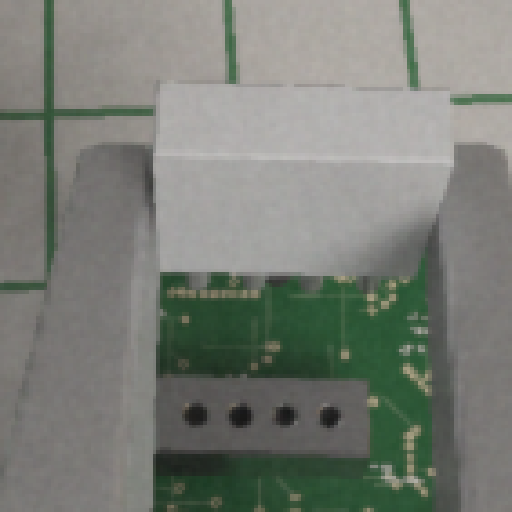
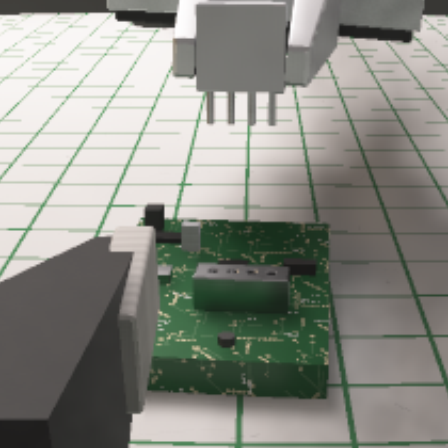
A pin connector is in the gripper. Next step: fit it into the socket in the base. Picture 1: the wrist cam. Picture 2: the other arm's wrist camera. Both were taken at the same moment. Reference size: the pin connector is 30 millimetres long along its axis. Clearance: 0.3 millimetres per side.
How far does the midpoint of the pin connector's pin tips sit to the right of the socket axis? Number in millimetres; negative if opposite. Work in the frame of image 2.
0

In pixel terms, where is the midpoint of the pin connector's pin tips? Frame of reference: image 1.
(282, 281)

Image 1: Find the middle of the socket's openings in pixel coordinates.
(262, 415)

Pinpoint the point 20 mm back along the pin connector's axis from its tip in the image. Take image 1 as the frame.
(295, 183)

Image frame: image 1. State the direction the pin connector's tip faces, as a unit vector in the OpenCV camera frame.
[-0.06, 0.38, 0.92]

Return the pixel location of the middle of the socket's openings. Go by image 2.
(242, 271)

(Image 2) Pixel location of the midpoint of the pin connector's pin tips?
(241, 124)

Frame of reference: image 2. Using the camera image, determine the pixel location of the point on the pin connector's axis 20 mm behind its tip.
(241, 44)

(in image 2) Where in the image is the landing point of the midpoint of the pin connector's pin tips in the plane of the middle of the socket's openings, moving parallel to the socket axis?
(240, 271)

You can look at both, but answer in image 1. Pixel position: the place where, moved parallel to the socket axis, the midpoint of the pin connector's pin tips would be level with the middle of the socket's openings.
(265, 415)

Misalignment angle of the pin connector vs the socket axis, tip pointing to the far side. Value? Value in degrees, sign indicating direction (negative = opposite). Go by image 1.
0

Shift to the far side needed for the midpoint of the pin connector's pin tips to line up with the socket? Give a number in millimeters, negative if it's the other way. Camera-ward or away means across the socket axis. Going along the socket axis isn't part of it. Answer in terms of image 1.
0

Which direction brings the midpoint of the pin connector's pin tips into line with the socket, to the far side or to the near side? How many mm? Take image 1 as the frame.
0 mm
